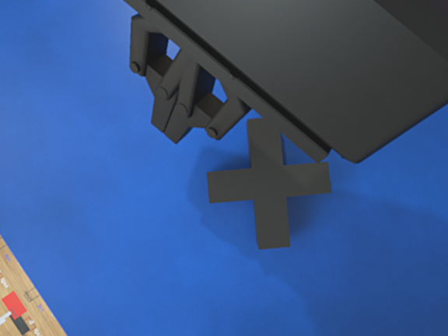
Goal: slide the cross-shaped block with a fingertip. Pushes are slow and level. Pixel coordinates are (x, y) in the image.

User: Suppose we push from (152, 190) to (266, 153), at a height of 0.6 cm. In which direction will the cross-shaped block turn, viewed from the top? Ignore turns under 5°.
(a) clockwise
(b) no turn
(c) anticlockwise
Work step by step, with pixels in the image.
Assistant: In the image, it goes mostly right.
The center of mass is at (267, 182).
The push's line passes above the center of mass.
Pushing right, above the center of mass, turns it clockwise.
Answer: a
